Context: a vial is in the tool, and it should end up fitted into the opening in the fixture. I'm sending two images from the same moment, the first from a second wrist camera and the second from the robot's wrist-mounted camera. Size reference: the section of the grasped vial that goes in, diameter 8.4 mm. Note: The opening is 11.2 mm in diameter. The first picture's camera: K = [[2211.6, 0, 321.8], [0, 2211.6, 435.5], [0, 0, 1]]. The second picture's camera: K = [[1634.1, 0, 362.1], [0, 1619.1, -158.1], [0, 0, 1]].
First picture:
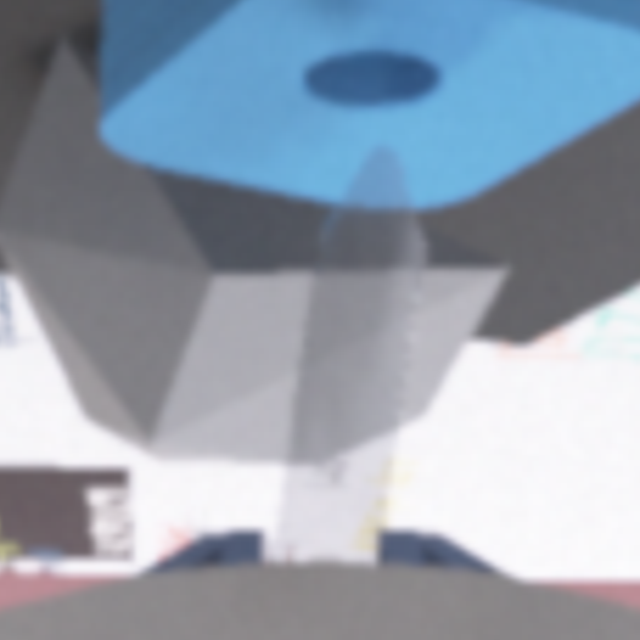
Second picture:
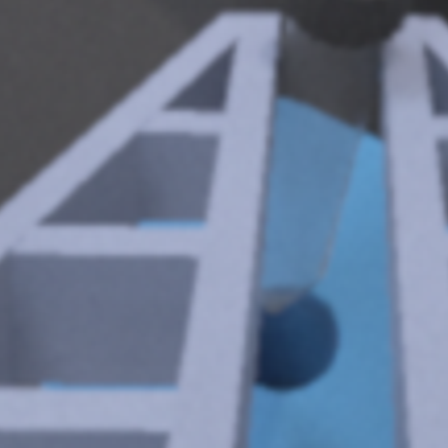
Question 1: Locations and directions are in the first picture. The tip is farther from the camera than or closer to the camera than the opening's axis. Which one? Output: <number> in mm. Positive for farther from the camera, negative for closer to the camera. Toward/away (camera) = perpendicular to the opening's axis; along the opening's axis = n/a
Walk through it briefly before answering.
The first picture: tip at x=385, y=150, opening at x=371, y=81
The second picture: tip at x=272, y=303, opening at x=283, y=337
Let g be the gap along the axis, d the offset away from the first picture's camera, and s the offset to the right in the first picture
s ≈ 1.1 mm
In the first picture it looks 5.5 mm out along the axis: 0.91 g + 0.4 d = 5.5
In the second picture it looks 3.3 mm out along the axis: 0.45 g + 0.89 d + 0.02 s = 3.3
Solving: g = 5.7 mm, d = 0.8 mm
=> 0.8
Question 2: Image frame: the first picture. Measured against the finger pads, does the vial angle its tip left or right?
Right
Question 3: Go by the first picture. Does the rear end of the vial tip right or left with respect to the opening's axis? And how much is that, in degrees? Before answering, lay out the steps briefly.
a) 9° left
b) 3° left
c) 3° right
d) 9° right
Tip at x=385, y=150
30 mm back along its center line: x=330, y=519
If it were straight, that would be at x=388, y=516
The difference has a component of 58.3 px left
At about 12.91 px/mm, that's 58.3 / 12.91 = 4.5 mm
Its rear end leans asin(4.5 / 30) = 9° that way, so its tip points right
=> a
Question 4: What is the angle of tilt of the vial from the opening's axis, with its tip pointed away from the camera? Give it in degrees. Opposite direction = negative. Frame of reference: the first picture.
-6
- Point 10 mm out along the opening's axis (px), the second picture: x=282, y=288
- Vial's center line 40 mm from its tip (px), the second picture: x=340, y=20
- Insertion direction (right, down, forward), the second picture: [-0.03, 0.69, 0.72]
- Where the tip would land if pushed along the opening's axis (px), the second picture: x=272, y=330
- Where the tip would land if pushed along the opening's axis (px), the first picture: x=385, y=84
